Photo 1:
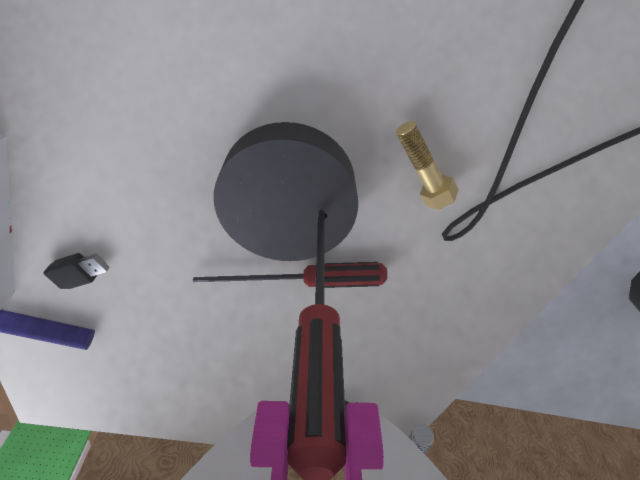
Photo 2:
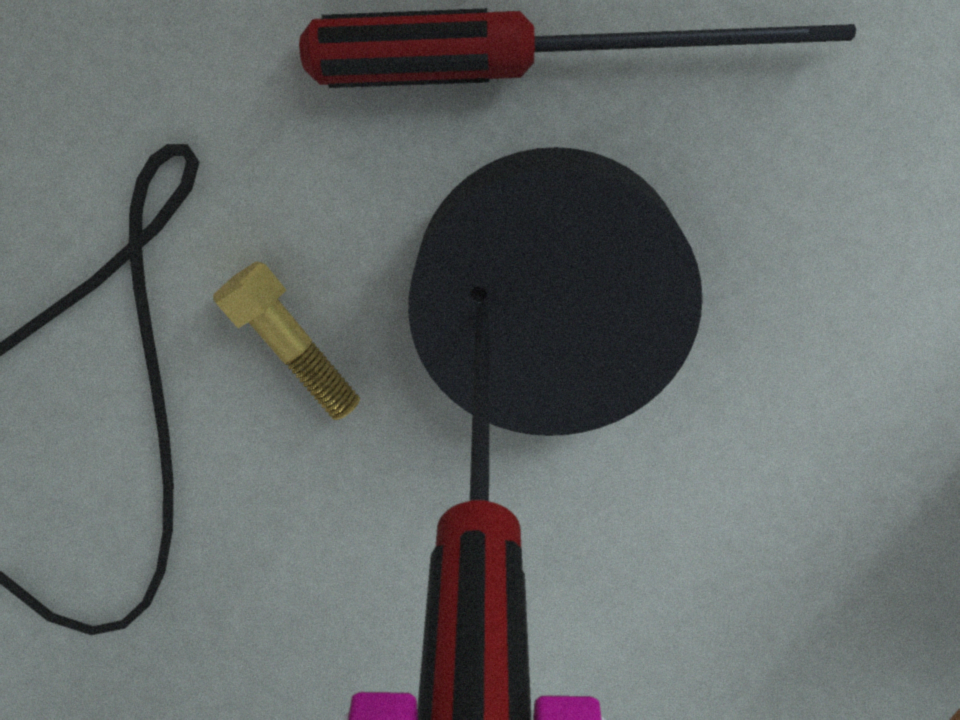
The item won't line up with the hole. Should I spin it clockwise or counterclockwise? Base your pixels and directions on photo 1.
Spin it 16° counterclockwise.

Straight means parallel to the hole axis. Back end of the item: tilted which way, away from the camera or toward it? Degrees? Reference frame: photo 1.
Toward the camera, 5°

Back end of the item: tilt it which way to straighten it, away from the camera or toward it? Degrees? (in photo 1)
Away from the camera, 5°

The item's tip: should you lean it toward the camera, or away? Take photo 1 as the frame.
toward

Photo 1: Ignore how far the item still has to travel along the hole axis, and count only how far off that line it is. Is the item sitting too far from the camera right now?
No

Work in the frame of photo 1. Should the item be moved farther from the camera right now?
Yes

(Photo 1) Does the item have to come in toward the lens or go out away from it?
out

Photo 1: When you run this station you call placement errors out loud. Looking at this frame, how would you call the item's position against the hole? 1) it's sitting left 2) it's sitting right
1

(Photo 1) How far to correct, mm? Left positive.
-1.0 mm
